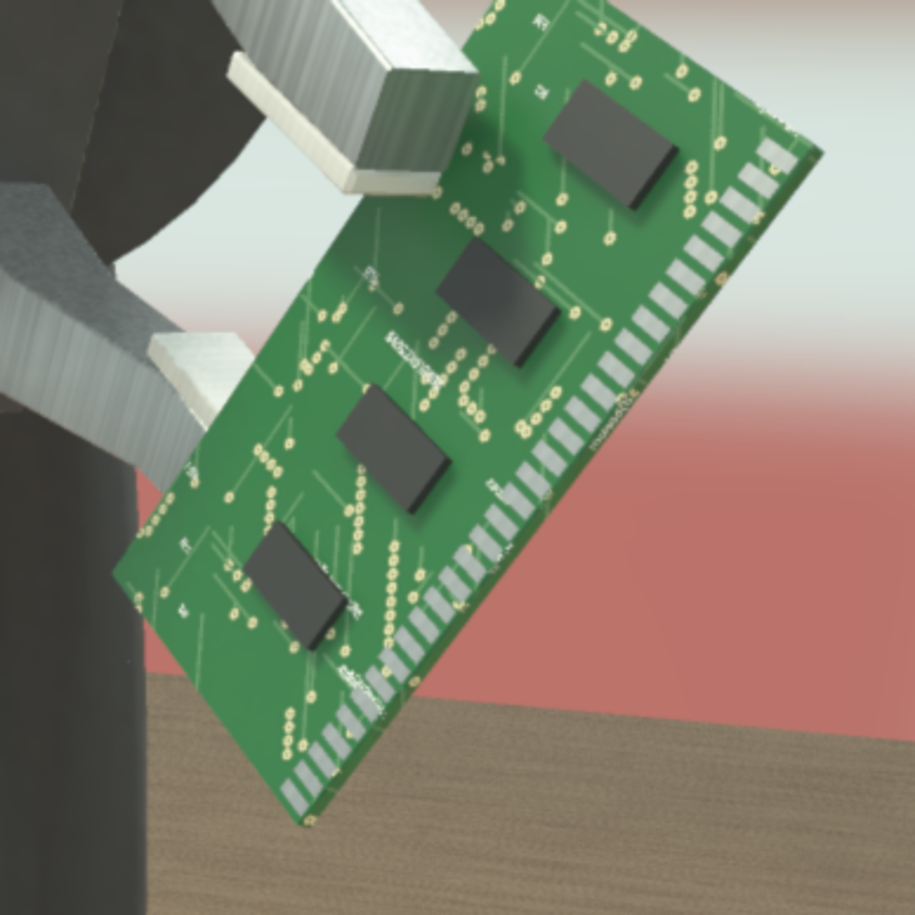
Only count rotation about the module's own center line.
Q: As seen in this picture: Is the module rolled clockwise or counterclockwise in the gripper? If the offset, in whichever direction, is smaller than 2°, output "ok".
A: clockwise

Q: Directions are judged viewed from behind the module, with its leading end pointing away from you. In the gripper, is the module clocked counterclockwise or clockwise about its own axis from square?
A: counterclockwise

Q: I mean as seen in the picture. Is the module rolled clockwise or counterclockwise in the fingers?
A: clockwise

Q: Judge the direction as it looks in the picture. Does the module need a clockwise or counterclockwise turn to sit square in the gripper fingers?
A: counterclockwise
